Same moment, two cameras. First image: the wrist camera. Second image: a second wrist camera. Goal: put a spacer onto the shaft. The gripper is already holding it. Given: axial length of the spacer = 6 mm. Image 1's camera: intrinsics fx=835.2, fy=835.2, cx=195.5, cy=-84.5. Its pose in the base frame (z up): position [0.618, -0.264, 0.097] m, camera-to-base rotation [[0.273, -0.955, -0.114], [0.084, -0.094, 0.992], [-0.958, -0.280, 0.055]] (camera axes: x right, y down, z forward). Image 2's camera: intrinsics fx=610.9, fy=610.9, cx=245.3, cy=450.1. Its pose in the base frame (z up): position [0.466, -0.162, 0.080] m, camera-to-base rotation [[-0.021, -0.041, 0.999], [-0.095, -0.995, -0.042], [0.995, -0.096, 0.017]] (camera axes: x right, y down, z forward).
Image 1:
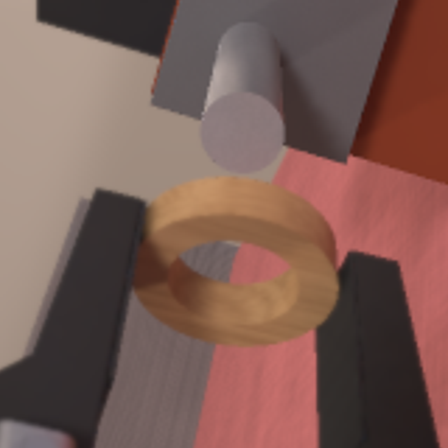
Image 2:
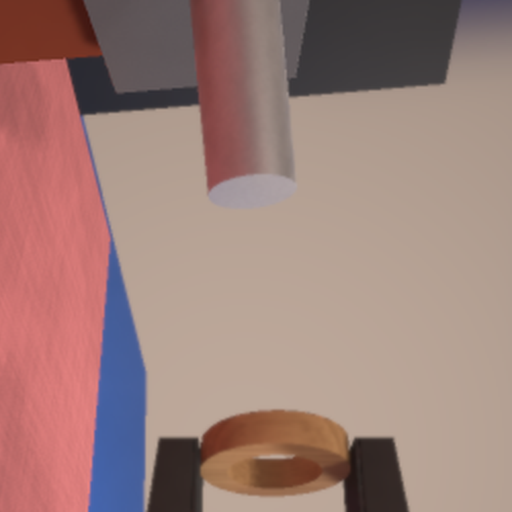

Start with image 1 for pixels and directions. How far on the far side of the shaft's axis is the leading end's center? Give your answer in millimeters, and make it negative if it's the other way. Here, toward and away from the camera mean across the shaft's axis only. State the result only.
-0.7
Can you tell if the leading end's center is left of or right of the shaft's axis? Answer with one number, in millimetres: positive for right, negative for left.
0.3
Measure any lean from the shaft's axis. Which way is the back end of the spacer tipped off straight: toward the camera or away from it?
The back end is tipped away from the camera.
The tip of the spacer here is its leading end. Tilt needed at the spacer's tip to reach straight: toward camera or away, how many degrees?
Away, 26°
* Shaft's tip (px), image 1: (242, 132)
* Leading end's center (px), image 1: (235, 244)
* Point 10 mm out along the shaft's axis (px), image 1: (240, 154)
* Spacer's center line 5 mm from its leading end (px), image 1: (233, 280)
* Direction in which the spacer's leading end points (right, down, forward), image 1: [0.10, -0.52, 0.85]
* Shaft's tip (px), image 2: (252, 192)
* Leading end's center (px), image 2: (274, 441)
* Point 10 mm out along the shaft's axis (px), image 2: (258, 254)
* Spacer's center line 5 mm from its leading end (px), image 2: (274, 469)
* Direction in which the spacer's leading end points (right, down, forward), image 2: [0.00, -0.92, 0.39]
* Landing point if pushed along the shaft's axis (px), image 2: (251, 194)
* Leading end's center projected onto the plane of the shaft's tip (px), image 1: (244, 128)
